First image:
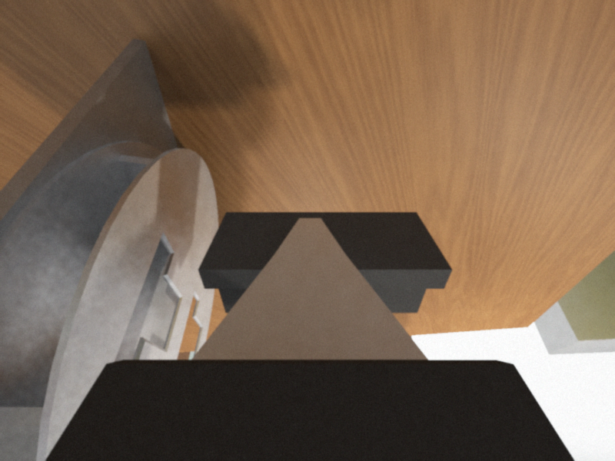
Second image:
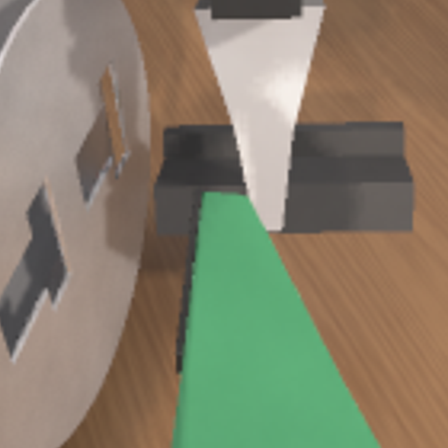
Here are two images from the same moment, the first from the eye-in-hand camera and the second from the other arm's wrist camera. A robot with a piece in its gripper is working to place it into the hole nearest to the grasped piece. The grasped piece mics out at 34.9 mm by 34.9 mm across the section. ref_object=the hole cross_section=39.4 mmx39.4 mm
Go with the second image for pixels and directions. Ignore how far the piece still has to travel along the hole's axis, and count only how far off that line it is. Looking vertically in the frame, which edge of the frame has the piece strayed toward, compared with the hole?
The bottom edge

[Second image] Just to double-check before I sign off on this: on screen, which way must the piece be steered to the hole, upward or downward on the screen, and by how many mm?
Upward, 13 mm

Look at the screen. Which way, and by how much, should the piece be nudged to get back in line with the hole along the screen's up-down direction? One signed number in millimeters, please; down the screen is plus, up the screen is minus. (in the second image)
-13 mm

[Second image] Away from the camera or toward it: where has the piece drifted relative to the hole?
Away from it

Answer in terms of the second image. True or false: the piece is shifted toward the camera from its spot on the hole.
False

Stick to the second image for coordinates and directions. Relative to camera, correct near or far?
Near

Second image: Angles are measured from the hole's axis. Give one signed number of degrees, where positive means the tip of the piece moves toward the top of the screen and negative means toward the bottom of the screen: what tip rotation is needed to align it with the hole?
7

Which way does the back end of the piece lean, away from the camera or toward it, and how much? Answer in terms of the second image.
Away from the camera, 8 degrees.

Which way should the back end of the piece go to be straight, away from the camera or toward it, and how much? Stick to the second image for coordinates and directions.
Toward the camera, 8 degrees.

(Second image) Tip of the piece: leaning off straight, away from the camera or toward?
Toward
